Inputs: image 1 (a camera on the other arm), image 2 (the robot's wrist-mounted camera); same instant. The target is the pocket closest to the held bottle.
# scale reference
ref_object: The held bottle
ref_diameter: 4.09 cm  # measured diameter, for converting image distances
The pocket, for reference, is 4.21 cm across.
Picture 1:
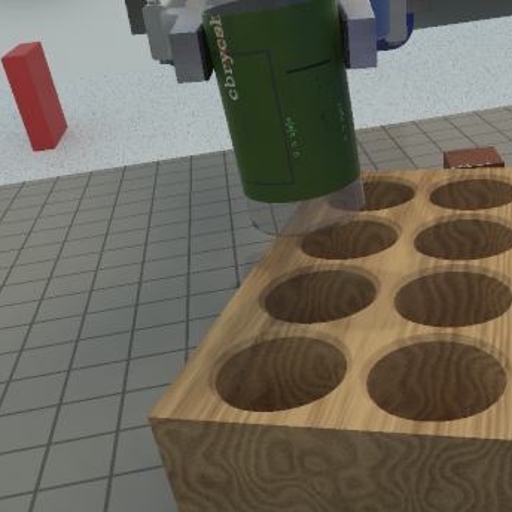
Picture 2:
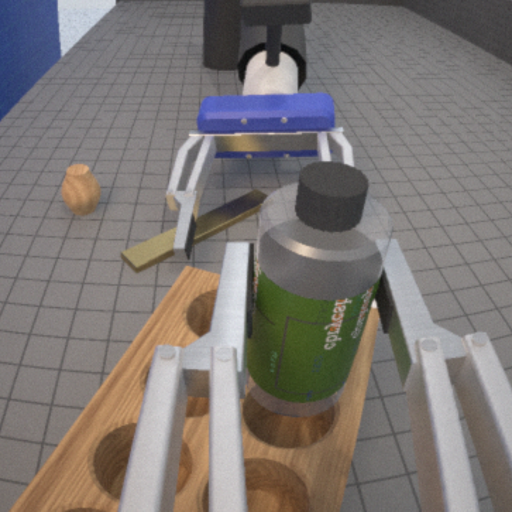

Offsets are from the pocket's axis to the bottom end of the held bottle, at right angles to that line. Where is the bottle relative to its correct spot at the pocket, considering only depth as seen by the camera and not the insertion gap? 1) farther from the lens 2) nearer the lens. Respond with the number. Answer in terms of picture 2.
2

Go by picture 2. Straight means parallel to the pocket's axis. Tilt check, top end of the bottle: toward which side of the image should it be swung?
Left

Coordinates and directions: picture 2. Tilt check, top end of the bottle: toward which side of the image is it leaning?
Right

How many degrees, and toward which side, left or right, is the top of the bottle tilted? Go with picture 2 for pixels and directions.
2.5 degrees, right
